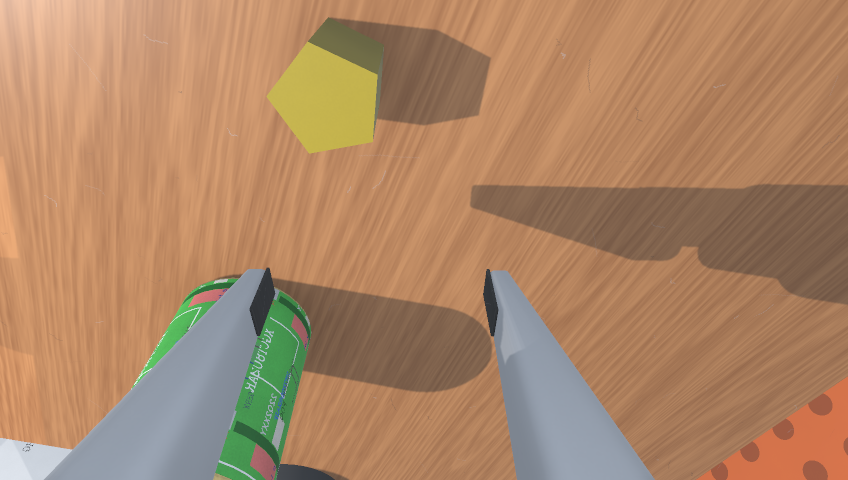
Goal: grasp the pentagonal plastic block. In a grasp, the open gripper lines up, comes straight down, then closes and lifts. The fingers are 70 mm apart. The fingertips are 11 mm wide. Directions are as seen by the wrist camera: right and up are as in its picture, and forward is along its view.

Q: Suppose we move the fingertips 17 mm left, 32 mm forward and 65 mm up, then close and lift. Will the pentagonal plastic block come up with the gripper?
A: Yes.

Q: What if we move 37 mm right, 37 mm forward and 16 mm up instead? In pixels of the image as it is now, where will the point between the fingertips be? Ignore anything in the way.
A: [477, 235]

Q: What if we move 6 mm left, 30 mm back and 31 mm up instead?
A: [346, 175]

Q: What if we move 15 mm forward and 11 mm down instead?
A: [383, 307]

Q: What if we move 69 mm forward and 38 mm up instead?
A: [393, 190]
